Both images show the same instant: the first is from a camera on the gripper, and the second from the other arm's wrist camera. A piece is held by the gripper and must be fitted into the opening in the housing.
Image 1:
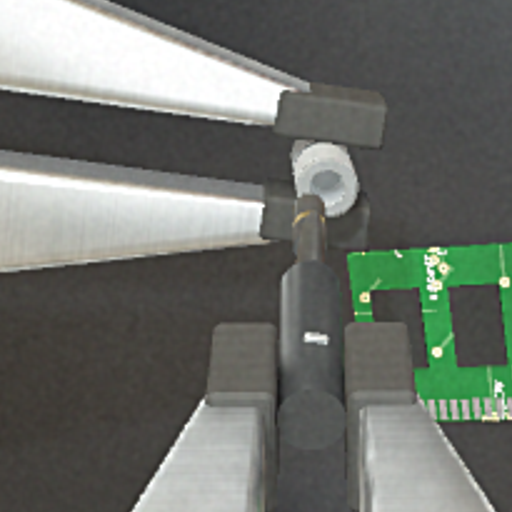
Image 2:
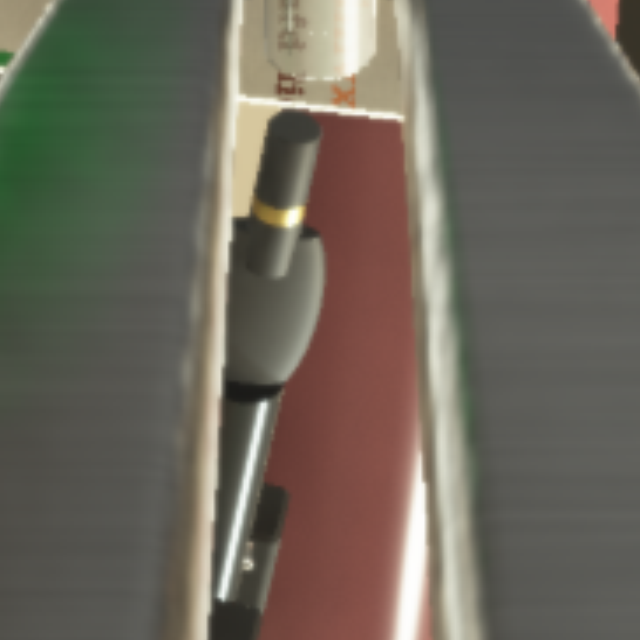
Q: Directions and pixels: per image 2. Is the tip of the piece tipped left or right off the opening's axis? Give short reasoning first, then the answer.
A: Tip at [295, 126]
30 mm back along its center line: [228, 439]
If it were straight, that would be at [296, 440]
The difference has a component of 68.7 px left
At about 13.05 px/mm, that's 68.7 / 13.05 = 5.3 mm
Its back end leans asin(5.3 / 30) = 10° that way, so its tip points right
So: right
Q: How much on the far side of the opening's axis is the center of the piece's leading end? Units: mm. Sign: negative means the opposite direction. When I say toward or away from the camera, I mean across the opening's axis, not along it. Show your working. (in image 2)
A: Image 2: tip at [295, 126], opening at [319, 51]
Image 1: tip at [309, 207], opening at [327, 188]
Let g be the gap along the axis, d the offset away from image 2's camera, and s the offset to the right in image 2
s ≈ -1.7 mm
In image 2 it looks 5.3 mm out along the axis: 0.81 g - 0.58 d = 5.3
In image 1 it looks -2.7 mm across the axis (right is positive): 0.92 d + 0.39 s = -2.7
Solving: g = 5.0 mm, d = -2.2 mm
So: -2.2
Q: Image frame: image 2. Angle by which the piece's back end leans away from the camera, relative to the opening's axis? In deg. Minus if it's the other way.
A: -1
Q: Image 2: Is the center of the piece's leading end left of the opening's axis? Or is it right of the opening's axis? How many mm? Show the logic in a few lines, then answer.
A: Tip at [295, 126], opening at [319, 51]
Gap along the axis ≈ 4.9 mm
Pushed straight in, it lands at [294, 70]
Its miss has a component of 24.7 px left
Scale that way ≈ 14.25 px/mm
Offset = 24.7 / 14.25 = 1.7 mm
So: left, 1.7 mm
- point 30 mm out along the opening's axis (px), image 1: [341, 245]
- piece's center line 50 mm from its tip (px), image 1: [311, 410]
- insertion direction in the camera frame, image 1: [-0.04, -0.26, 0.96]
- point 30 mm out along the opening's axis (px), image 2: [319, 371]
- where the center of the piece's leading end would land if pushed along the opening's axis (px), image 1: [307, 198]
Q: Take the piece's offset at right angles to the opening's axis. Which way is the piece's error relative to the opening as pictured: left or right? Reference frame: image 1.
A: Left
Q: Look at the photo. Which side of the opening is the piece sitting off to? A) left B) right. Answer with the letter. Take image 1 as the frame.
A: A
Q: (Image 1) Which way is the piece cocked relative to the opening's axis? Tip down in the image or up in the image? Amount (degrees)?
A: up, 10°
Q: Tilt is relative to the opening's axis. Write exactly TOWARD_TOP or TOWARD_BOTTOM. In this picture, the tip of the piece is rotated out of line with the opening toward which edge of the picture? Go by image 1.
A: TOWARD_TOP
